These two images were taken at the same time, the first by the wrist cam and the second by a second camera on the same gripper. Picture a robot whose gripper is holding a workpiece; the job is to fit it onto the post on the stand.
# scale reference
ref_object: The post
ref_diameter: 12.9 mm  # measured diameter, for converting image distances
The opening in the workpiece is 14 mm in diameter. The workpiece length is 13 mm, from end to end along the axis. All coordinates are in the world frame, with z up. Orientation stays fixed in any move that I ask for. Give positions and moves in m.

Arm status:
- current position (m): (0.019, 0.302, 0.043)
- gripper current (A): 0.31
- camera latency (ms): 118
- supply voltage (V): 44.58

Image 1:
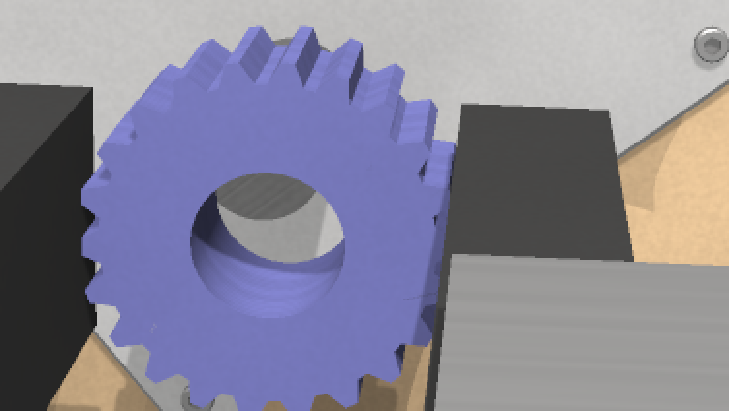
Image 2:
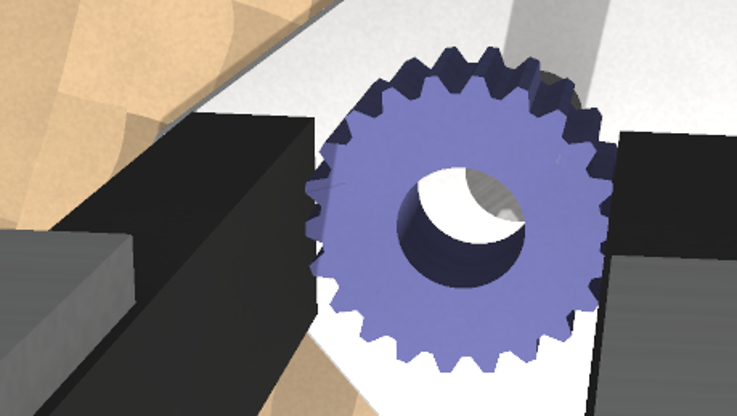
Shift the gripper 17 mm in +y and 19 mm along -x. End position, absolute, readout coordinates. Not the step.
(0.000, 0.319, 0.043)

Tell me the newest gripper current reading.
0.31 A
